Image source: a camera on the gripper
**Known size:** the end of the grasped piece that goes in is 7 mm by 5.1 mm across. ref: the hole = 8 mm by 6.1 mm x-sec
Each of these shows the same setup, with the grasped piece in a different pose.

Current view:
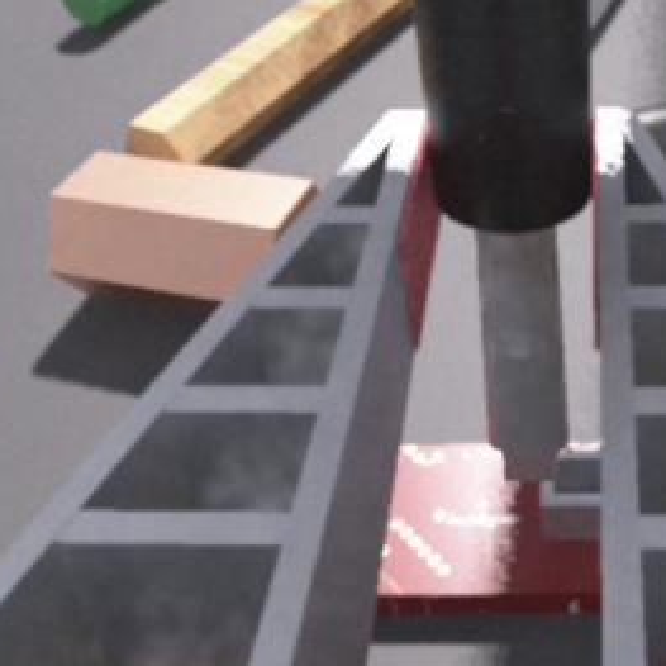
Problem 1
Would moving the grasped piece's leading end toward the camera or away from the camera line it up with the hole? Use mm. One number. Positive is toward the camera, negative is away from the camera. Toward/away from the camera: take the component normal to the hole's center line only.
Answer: -2.9
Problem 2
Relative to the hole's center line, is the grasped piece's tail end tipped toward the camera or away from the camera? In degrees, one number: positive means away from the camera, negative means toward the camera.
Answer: -2
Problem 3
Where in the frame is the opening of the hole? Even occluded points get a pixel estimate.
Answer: (581, 476)

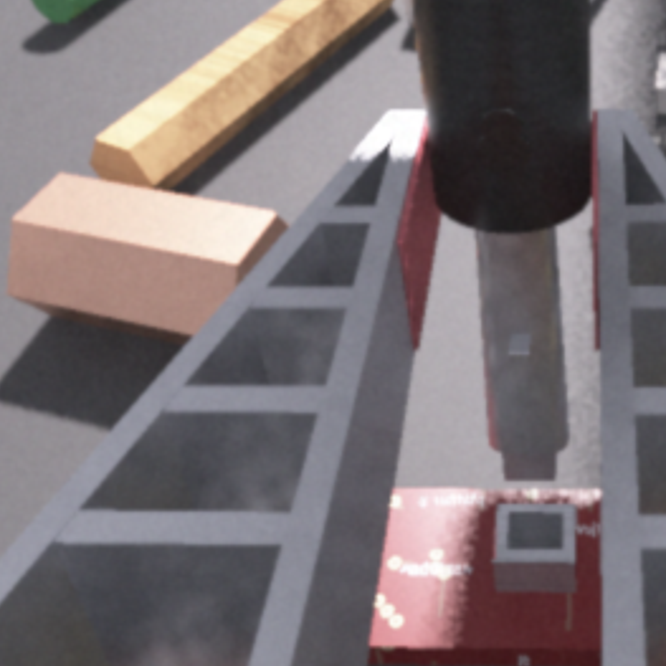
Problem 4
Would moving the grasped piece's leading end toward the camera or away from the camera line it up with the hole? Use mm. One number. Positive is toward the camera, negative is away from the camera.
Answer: 0.0
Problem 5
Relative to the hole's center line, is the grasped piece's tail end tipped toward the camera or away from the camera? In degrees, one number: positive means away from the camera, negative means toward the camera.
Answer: 0
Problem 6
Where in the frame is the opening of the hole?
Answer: (535, 530)

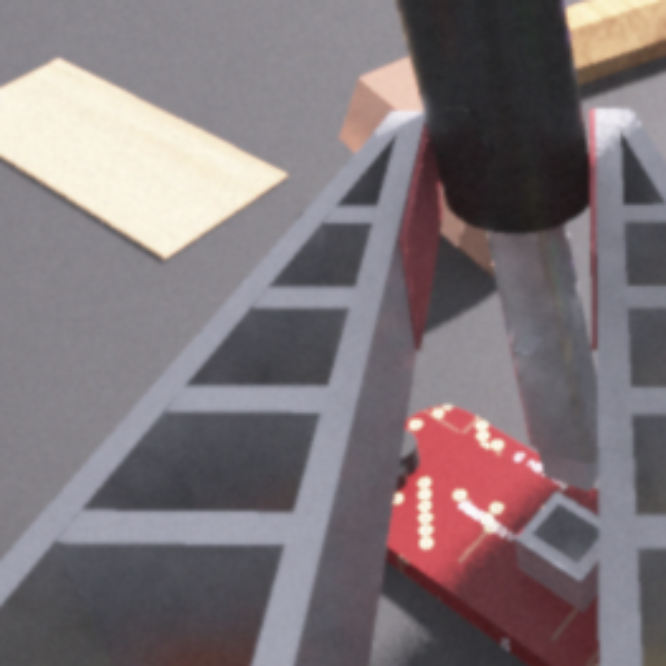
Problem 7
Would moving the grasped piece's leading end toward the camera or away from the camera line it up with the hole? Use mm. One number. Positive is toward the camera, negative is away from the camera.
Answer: +1.7
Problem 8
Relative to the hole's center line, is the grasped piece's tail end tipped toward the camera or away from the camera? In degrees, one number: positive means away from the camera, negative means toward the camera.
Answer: +1
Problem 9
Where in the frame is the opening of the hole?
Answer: (567, 532)

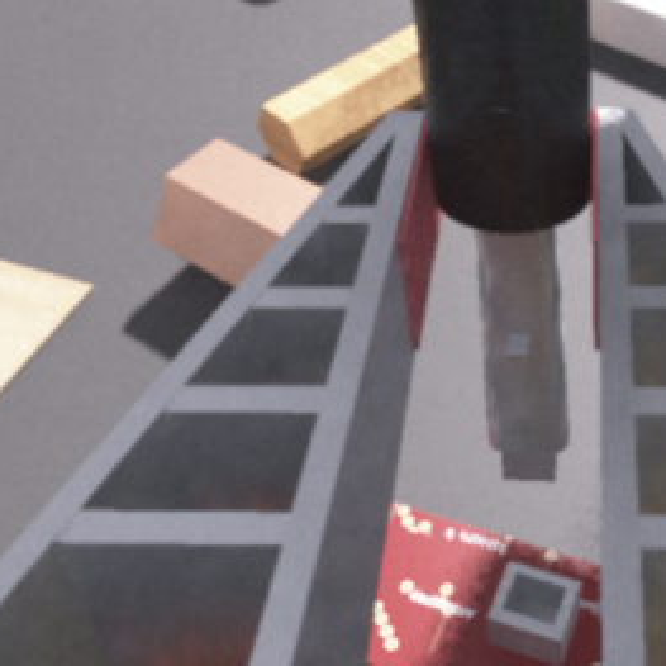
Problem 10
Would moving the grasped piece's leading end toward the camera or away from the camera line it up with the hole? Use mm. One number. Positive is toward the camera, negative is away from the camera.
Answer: +3.5
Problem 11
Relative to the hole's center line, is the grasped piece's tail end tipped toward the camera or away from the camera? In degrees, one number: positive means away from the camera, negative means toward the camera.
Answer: +2
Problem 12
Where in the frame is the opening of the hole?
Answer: (534, 598)

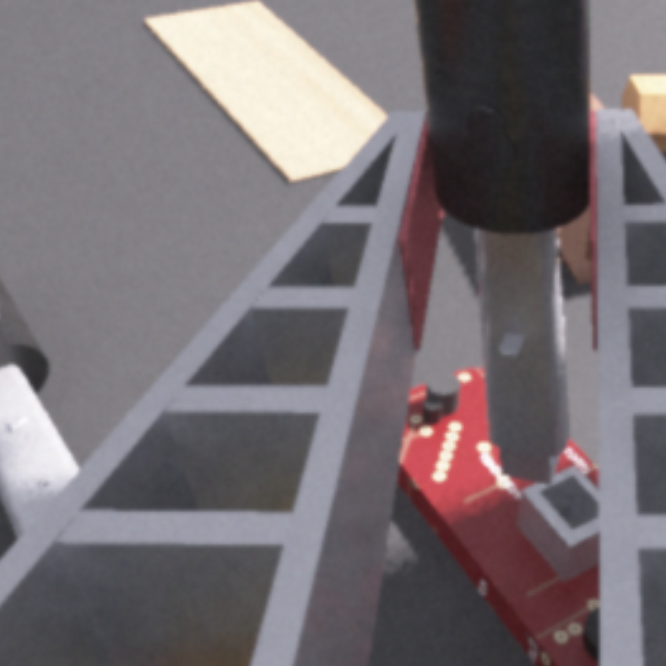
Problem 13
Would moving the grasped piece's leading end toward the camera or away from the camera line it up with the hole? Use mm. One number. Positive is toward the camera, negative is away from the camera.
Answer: -2.5
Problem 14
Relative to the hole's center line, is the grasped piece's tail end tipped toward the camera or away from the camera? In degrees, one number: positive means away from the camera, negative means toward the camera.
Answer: -8
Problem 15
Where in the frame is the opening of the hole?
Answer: (572, 502)
